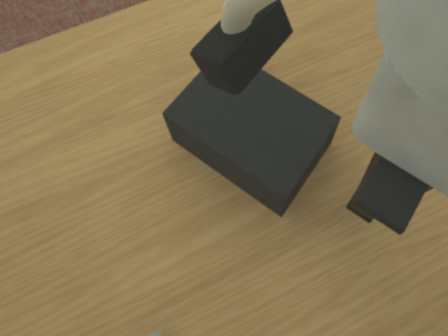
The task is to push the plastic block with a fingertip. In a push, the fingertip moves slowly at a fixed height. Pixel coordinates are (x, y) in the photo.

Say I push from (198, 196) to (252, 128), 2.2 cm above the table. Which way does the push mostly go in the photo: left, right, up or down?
up

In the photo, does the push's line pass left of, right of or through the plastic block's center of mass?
Through it

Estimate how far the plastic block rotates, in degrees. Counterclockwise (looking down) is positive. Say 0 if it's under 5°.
0
